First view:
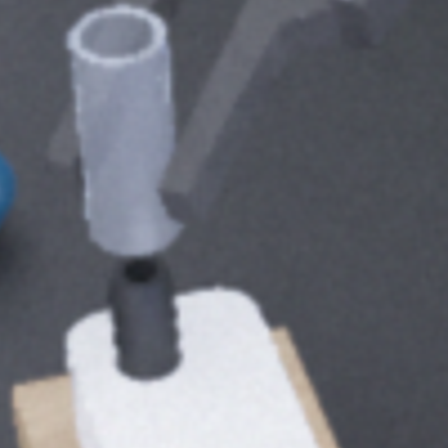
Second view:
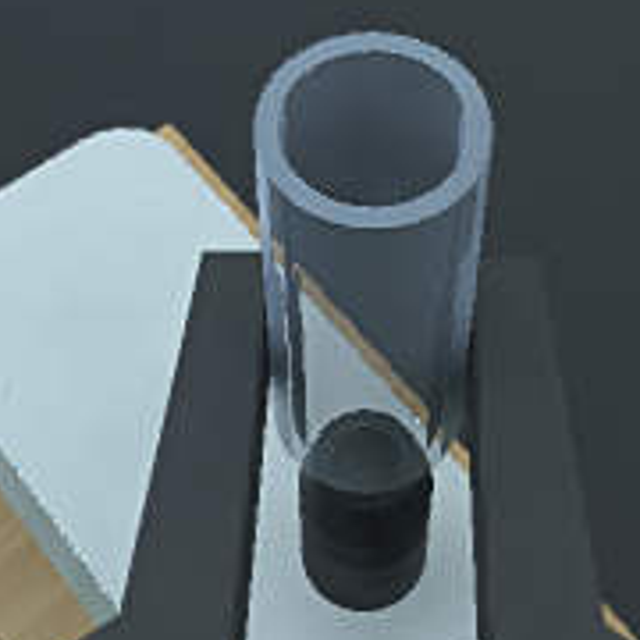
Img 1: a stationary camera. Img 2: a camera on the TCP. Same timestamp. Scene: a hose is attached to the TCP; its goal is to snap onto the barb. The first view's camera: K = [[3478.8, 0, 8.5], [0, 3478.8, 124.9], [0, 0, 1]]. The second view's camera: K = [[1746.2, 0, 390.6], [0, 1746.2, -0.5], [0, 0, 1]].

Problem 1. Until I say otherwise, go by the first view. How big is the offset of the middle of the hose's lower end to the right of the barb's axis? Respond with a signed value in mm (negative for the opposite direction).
-0.1

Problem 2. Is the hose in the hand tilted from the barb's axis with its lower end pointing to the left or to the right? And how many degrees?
0 degrees

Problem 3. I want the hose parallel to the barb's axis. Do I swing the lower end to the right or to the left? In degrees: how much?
0 degrees
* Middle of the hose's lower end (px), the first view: (135, 226)
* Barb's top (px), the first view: (140, 271)
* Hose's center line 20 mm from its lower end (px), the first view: (128, 147)
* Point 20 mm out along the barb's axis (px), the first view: (132, 193)
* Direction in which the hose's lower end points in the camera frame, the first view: [0.09, 0.79, 0.61]
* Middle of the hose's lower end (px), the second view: (367, 405)
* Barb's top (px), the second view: (366, 459)
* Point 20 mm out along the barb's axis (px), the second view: (368, 367)
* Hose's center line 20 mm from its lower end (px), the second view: (369, 302)
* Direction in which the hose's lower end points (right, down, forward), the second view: [-0.02, 0.63, 0.77]
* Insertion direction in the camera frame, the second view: [-0.02, 0.63, 0.77]
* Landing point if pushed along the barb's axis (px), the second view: (366, 457)
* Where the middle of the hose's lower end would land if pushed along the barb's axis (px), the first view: (139, 271)
